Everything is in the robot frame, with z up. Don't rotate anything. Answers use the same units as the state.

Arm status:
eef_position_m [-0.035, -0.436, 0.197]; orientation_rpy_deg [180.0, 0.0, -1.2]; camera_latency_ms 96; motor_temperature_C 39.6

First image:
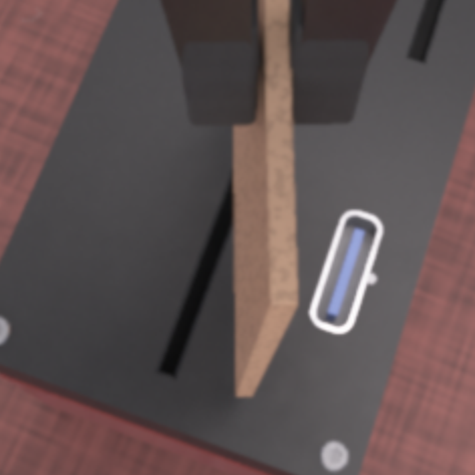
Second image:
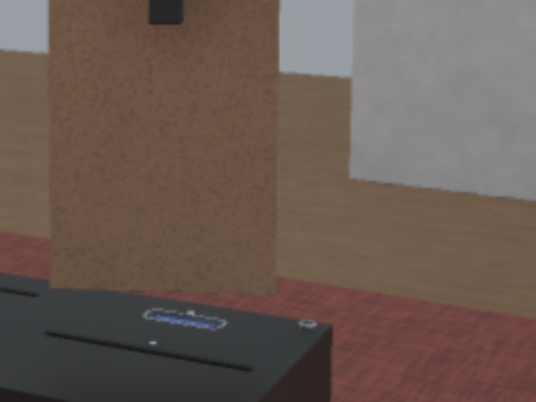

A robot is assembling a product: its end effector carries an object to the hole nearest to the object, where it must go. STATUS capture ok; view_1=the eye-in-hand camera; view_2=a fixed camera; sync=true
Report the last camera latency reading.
96 ms

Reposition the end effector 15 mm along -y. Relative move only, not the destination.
[0.000, -0.015, 0.000]
